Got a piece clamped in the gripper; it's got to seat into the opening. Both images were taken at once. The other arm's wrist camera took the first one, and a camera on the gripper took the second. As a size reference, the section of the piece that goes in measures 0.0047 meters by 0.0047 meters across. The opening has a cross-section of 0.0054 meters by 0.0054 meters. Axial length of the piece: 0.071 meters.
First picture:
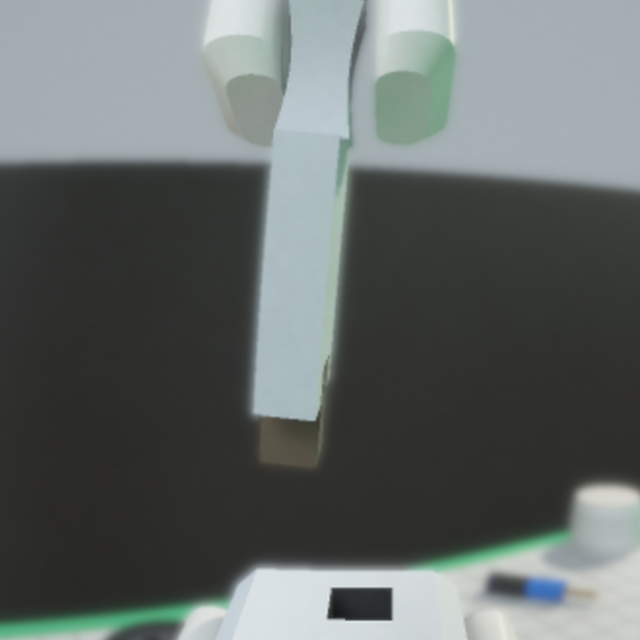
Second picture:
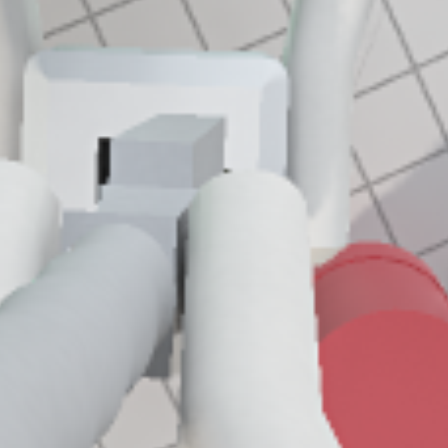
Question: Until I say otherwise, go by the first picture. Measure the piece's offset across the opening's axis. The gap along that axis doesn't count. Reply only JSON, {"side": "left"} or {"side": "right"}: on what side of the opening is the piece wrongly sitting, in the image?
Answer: {"side": "left"}
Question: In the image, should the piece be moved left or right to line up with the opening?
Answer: Right
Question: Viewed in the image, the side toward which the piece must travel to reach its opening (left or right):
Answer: Right
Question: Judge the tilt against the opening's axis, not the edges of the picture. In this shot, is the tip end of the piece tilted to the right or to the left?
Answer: It's tilted to the left.
